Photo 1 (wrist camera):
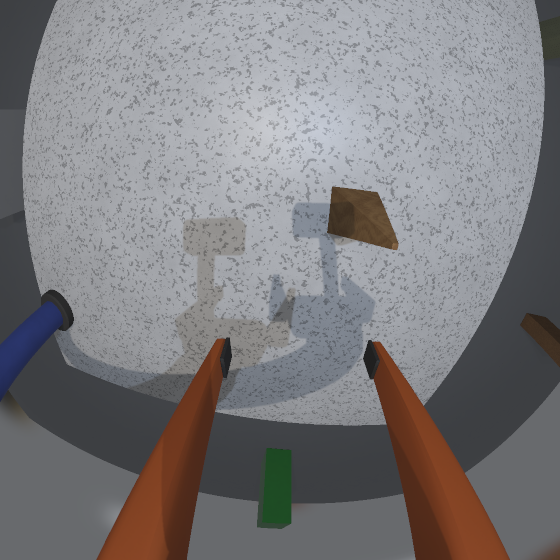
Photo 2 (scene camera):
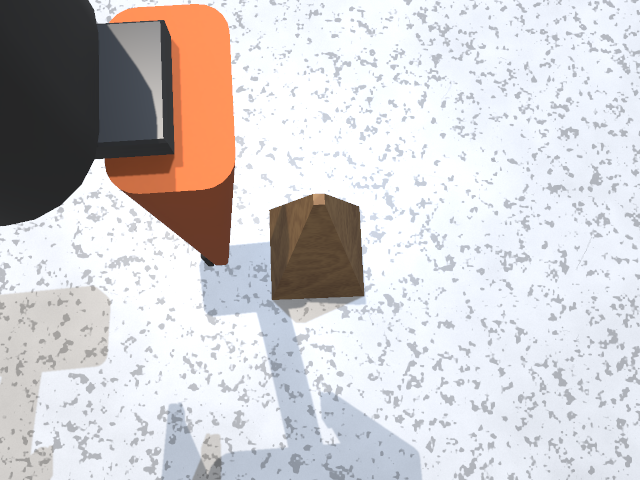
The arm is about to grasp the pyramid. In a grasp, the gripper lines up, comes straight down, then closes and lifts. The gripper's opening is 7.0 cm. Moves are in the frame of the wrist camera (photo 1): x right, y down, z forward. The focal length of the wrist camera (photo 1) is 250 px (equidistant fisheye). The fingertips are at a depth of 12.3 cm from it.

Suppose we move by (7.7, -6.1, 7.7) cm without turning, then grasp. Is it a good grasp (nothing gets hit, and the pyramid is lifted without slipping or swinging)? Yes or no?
Yes

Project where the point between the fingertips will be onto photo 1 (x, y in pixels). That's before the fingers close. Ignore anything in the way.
(381, 249)

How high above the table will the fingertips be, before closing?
10.8 cm

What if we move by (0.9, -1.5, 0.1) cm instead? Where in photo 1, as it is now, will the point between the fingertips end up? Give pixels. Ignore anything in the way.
(316, 320)

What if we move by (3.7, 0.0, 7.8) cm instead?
(336, 322)

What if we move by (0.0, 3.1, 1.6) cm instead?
(296, 391)

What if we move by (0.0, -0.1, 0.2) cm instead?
(299, 346)
